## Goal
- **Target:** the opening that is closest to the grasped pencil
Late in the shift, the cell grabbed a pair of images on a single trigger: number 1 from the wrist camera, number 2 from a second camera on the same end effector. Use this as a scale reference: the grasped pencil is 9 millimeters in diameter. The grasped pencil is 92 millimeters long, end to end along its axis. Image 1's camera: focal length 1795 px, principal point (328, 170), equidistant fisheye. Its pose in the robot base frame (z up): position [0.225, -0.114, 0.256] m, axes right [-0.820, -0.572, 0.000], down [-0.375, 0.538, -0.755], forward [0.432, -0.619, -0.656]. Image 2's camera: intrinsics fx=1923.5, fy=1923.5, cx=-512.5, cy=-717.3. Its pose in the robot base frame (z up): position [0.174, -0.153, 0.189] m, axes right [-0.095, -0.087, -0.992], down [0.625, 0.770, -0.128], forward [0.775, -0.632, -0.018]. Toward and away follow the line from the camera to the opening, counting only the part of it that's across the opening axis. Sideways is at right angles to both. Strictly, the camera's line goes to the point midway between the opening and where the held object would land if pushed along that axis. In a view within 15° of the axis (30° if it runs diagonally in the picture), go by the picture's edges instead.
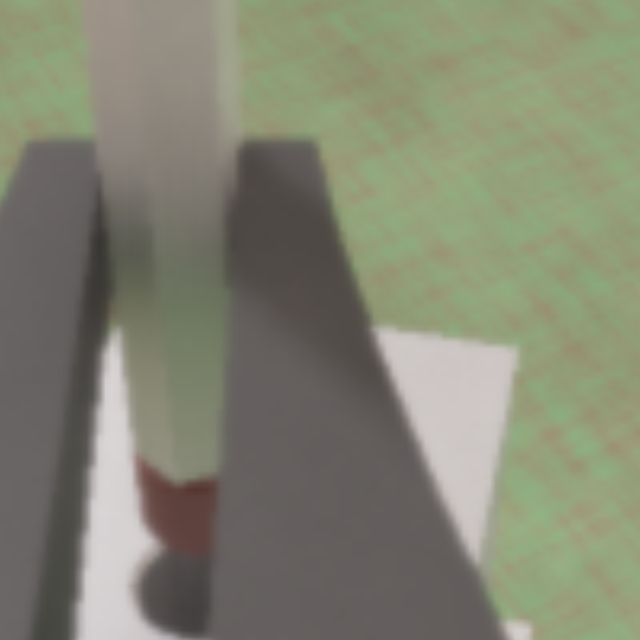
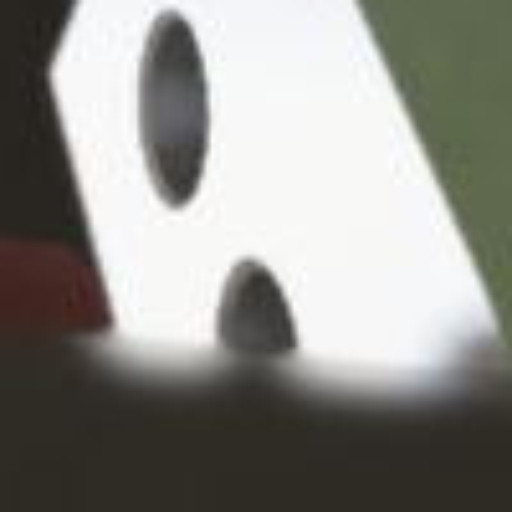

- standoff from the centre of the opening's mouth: 9 mm
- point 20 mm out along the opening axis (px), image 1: (185, 418)
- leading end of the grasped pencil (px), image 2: (89, 348)

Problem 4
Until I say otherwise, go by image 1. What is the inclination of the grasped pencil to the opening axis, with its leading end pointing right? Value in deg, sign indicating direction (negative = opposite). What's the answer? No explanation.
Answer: 0

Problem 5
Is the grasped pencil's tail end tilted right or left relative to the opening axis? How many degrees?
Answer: 0°
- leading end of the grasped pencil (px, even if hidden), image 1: (200, 515)
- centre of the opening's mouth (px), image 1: (200, 585)
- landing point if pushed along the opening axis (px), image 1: (206, 584)
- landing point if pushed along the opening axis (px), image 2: (258, 368)
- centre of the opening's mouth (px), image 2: (257, 376)
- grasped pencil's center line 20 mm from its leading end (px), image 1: (184, 330)
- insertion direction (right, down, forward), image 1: [0.00, 0.76, 0.66]
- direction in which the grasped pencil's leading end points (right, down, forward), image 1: [0.00, 0.76, 0.66]
